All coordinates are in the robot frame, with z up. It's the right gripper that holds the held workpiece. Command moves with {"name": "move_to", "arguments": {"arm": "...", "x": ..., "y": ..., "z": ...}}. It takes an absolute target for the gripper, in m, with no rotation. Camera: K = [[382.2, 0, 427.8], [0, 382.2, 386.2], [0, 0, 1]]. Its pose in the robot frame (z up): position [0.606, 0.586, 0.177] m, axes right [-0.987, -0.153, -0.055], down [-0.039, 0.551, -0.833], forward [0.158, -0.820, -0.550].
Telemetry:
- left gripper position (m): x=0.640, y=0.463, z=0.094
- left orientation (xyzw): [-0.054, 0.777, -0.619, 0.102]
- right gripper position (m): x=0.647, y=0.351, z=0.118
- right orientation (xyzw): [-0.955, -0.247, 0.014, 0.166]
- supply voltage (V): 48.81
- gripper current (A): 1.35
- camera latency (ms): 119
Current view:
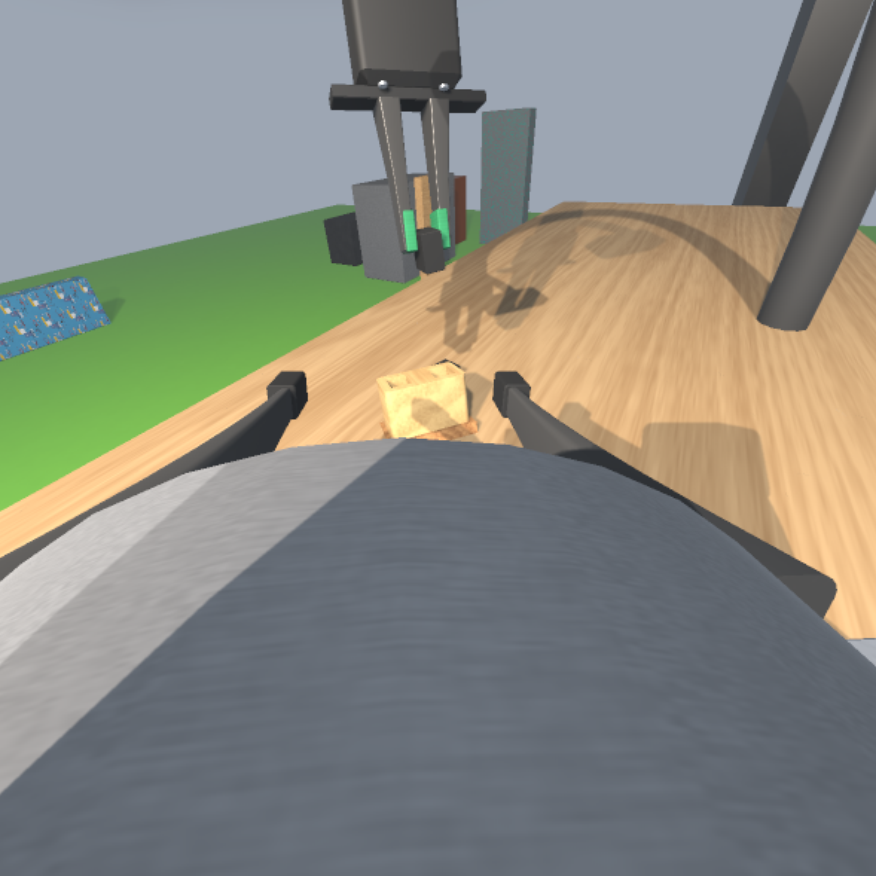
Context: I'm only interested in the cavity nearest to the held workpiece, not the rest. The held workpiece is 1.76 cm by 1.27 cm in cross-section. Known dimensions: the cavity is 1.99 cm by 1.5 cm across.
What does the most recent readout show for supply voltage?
48.81 V

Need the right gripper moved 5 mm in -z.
{"name": "move_to", "arguments": {"arm": "right", "x": 0.647, "y": 0.351, "z": 0.113}}
